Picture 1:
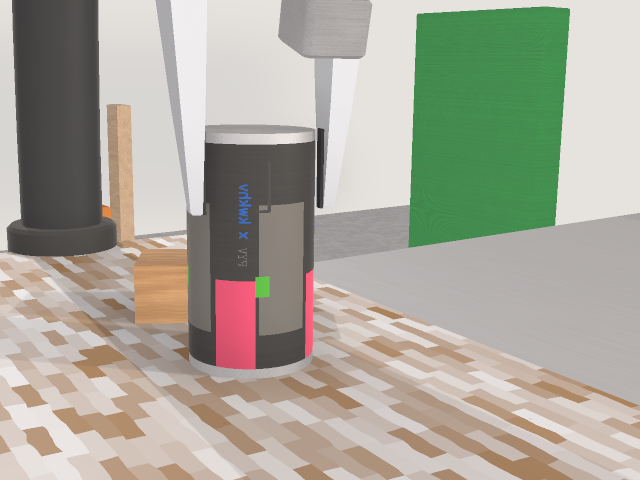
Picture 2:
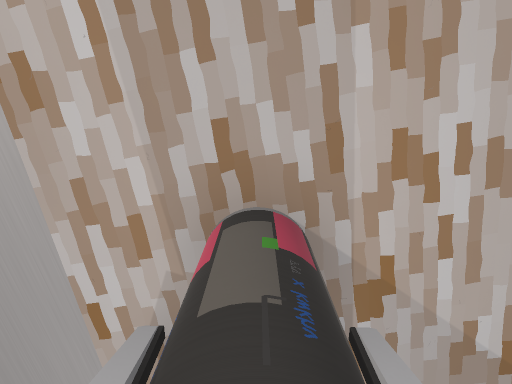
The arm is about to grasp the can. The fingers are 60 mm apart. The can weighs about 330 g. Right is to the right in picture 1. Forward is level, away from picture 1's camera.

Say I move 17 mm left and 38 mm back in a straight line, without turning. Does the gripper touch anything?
Yes
